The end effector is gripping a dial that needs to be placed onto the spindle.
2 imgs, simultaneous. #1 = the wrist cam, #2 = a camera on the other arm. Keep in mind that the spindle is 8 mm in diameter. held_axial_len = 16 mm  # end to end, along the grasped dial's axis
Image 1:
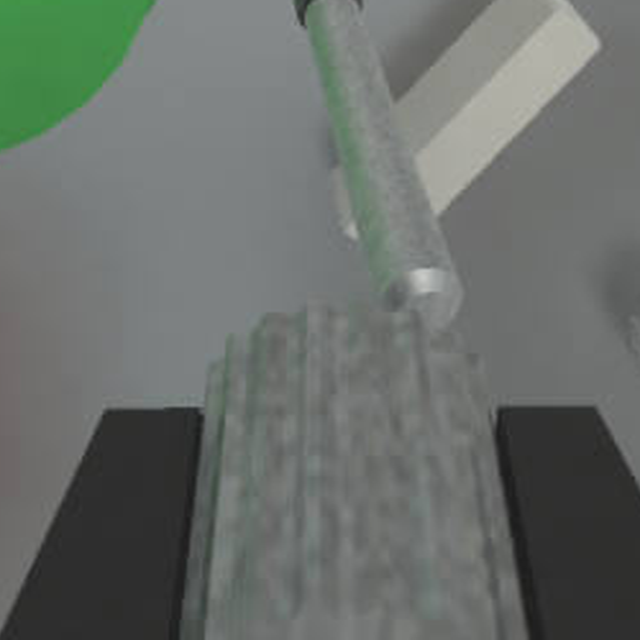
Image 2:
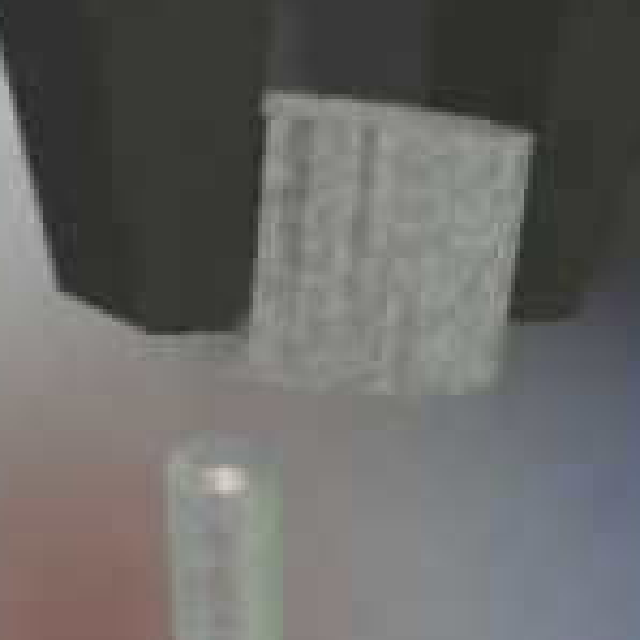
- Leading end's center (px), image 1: (346, 392)
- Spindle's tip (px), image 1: (424, 316)
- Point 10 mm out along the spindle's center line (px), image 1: (464, 448)
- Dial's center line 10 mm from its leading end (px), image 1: (351, 568)
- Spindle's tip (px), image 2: (221, 450)
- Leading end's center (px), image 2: (336, 355)
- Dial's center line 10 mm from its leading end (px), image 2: (352, 206)
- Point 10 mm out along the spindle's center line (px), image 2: (216, 313)
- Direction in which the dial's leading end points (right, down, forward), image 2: [-0.11, 0.91, 0.41]
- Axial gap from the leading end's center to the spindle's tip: 5.8 mm
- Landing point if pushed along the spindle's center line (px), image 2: (335, 432)
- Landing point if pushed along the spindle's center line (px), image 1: (332, 318)
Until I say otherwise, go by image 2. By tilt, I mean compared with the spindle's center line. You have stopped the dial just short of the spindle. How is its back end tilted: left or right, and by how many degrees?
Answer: Right, 6°
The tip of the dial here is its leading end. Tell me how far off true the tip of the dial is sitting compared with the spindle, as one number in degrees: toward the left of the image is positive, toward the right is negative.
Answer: 6°
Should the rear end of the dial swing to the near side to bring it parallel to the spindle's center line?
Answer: Yes
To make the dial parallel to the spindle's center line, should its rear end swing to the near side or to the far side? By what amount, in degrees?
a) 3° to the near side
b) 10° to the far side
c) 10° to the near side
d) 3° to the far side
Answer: c
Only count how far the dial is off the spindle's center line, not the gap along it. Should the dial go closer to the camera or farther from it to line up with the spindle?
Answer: Closer
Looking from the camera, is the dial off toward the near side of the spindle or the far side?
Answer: Far side
